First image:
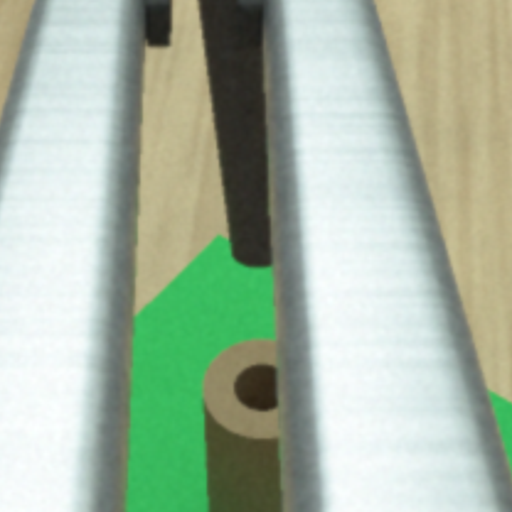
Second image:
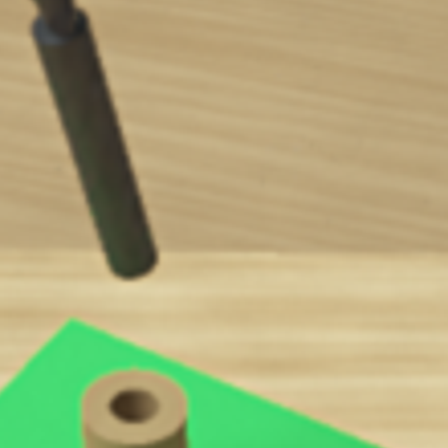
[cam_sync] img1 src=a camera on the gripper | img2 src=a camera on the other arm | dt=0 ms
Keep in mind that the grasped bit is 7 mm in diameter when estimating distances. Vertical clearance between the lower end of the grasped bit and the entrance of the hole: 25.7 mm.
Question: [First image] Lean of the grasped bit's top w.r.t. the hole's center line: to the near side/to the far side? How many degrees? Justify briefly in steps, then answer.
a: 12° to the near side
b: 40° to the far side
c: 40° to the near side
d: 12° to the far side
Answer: If it were straight, the grasped bit would be seen about 42° from end-on
It's seen about 54° from end-on
Its top leans 54 - 42 = 12° to the far side, so its leading end points to the near side
Answer: d
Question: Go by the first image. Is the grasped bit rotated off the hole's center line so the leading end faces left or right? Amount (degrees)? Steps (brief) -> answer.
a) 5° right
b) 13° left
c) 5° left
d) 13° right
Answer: Leading end at (260, 254)
30 mm back along its center line: (232, 37)
If it were straight, that would be at (257, 67)
The difference has a component of 24.4 px left
At about 8.87 px/mm, that's 24.4 / 8.87 = 2.8 mm
Its top leans asin(2.8 / 30) = 5° that way, so its leading end points right
Answer: a
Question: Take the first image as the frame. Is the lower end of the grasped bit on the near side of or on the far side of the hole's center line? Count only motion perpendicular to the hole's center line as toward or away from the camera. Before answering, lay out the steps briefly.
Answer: The first image: leading end at (260, 254), hole at (262, 387)
The second image: leading end at (134, 264), hole at (134, 405)
Let g be the gap along the axis, d the offset away from the first image's camera, and s the offset to the right in the first image
s ≈ 0.0 mm
In the first image it looks 15.2 mm out along the axis: 0.61 g + 0.79 d = 15.2
In the second image it looks 0.7 mm across the axis (right is positive): -1.0 d - 0.07 s = 0.7
Solving: g = 25.8 mm, d = -0.7 mm
Answer: Near side
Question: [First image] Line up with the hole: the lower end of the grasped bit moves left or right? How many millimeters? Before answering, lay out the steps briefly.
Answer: Leading end at (260, 254), hole at (262, 387)
Gap along the axis ≈ 25.7 mm
Pushed straight in, it lands at (262, 391)
Its miss has a component of 0.0 px right
Scale that way ≈ 7.73 px/mm
Offset = 0.0 / 7.73 = 0.0 mm
Answer: 0.0 mm
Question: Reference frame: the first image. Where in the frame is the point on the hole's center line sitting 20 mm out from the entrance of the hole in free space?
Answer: (260, 282)
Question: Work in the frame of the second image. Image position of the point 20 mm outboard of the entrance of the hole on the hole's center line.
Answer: (130, 298)
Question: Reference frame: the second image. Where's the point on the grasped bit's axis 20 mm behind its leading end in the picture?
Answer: (99, 151)
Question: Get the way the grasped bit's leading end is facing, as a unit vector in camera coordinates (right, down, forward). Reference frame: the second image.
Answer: [0.13, 0.52, 0.84]
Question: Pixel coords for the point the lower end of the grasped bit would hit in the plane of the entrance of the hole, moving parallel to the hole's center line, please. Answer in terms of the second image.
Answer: (139, 405)
